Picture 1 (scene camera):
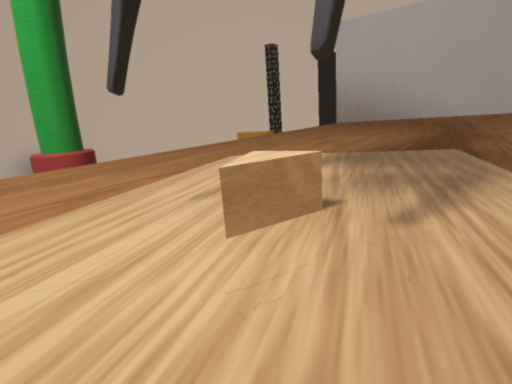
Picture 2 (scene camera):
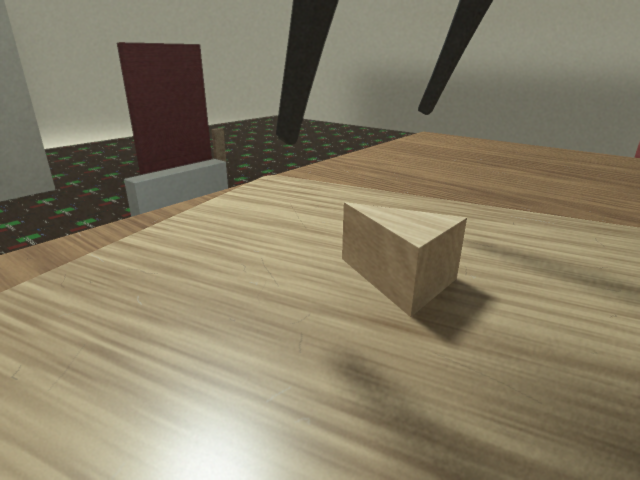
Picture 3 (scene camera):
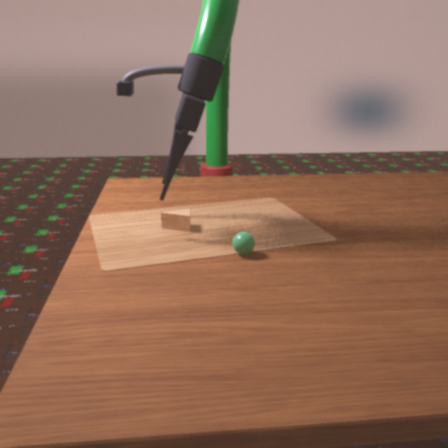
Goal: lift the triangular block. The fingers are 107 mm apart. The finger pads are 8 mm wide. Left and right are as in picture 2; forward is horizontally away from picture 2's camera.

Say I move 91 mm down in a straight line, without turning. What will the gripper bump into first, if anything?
The table
